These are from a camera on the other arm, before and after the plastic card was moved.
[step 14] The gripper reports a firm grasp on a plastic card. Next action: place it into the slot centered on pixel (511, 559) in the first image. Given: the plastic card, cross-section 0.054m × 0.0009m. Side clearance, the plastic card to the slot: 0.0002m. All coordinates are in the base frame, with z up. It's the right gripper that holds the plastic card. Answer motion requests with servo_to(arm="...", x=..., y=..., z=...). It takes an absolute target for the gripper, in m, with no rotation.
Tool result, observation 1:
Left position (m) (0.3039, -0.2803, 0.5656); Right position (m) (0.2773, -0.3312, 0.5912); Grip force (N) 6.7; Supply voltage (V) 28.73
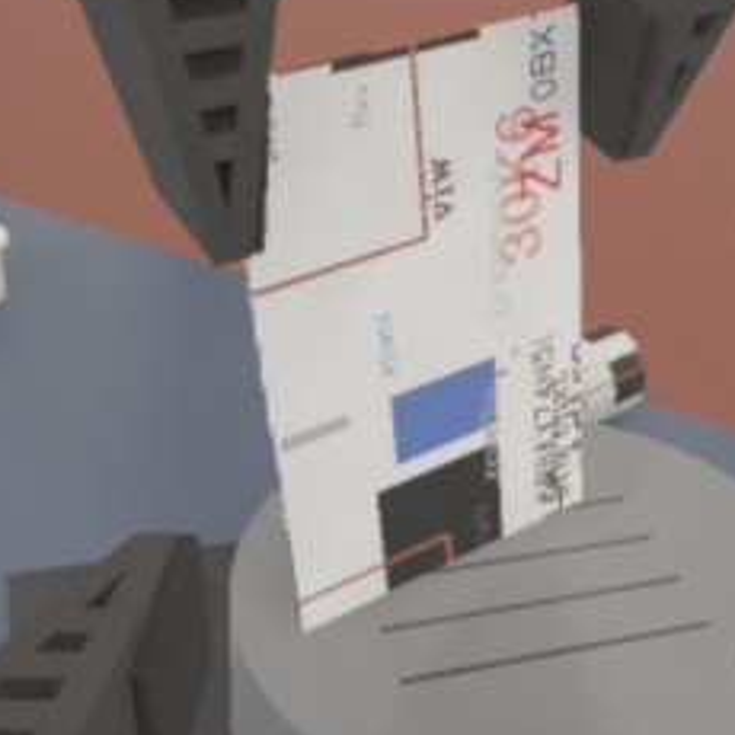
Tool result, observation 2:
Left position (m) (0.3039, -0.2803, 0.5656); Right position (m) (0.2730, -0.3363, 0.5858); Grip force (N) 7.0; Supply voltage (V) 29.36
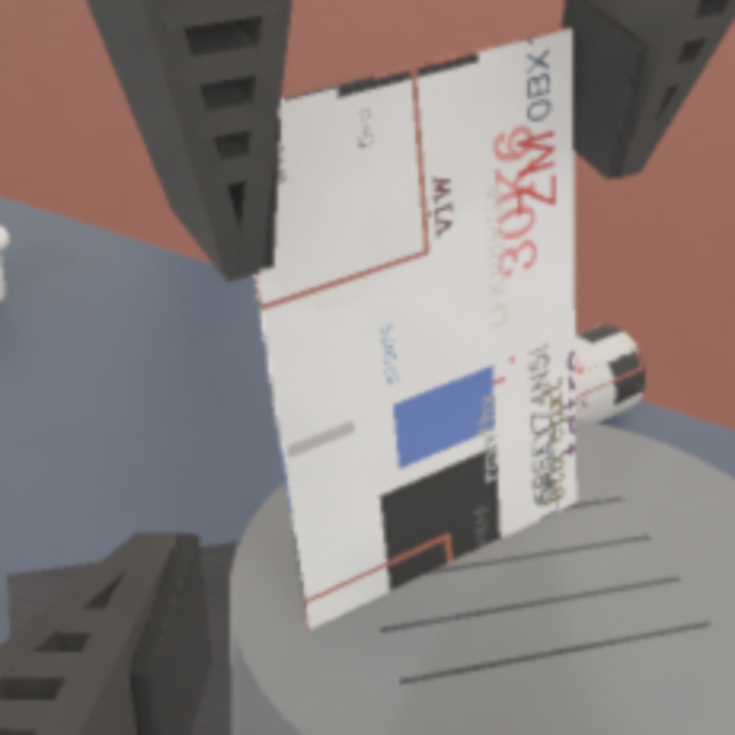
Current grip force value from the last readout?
7.0 N
